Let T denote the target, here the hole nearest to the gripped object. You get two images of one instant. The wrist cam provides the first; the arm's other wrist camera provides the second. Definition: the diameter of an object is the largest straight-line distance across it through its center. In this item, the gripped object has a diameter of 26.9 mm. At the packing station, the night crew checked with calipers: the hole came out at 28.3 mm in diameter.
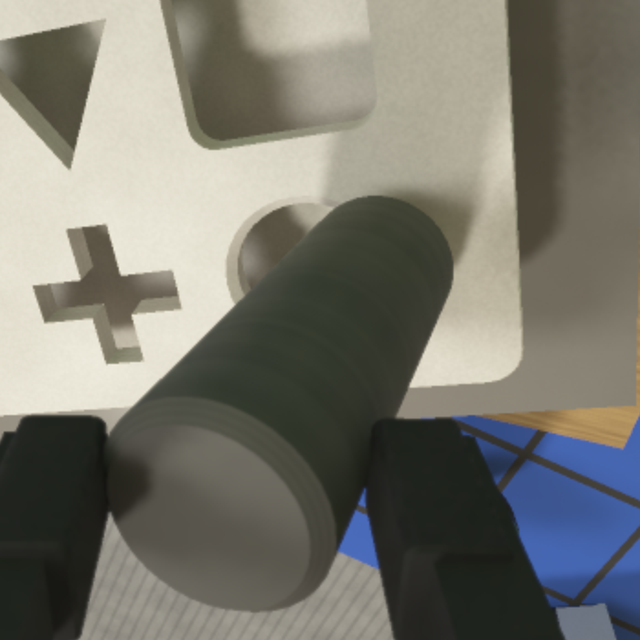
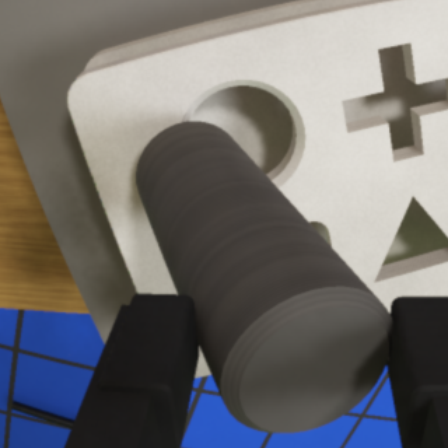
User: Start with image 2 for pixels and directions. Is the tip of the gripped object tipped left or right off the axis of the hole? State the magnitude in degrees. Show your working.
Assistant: Tip at x=188, y=170
50 mm back along its center line: x=255, y=278
If it were straight, that would be at x=192, y=284
The difference has a component of 62.7 px right
At about 5.84 px/mm, that's 62.7 / 5.84 = 10.7 mm
Its rear end leans asin(10.7 / 50) = 12° that way, so its tip points left
Answer: 12° left
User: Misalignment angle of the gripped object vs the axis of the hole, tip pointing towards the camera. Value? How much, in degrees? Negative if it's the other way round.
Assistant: 2
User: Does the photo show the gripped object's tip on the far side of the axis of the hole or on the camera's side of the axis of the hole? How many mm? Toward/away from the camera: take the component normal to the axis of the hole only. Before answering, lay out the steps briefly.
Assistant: Image 2: tip at x=188, y=170, hole at x=242, y=142
Image 1: tip at x=380, y=263, hole at x=306, y=275
Let g be the gap along the axis, d the offset away from image 2's camera, and s the offset to the right in image 2
s ≈ -14.1 mm
In image 2 it looks 3.1 mm out along the axis: 0.35 g + 0.93 d + 0.13 s = 3.1
In image 1 it looks -5.6 mm out along the axis: 0.41 g - 0.88 d + 0.25 s = -5.6
Solving: g = 3.5 mm, d = 4.0 mm
Answer: 4.0 mm to the far side
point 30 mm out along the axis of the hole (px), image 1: x=287, y=350
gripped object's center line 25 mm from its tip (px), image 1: x=343, y=318
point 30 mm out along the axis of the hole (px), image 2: x=256, y=192
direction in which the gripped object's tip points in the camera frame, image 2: [-0.38, -0.44, 0.82]
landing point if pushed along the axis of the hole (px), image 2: x=188, y=165
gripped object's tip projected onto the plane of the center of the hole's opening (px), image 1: x=381, y=256
